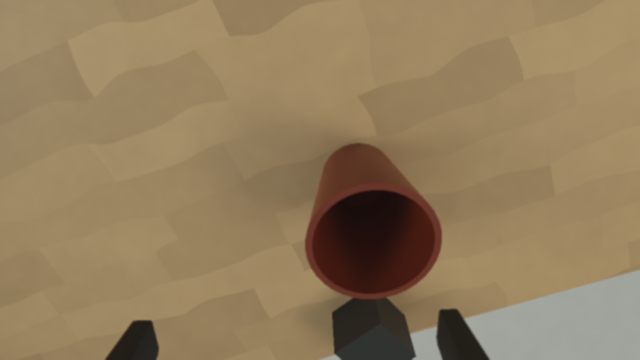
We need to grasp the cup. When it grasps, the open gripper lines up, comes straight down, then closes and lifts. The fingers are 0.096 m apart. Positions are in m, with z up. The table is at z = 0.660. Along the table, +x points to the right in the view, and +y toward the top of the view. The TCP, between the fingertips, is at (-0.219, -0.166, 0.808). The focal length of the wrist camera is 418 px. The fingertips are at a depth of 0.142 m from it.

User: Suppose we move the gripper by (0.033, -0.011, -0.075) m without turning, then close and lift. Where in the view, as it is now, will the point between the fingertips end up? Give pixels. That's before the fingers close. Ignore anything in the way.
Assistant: (366, 238)

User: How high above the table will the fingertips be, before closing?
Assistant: 0.073 m

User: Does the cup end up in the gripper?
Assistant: Yes.
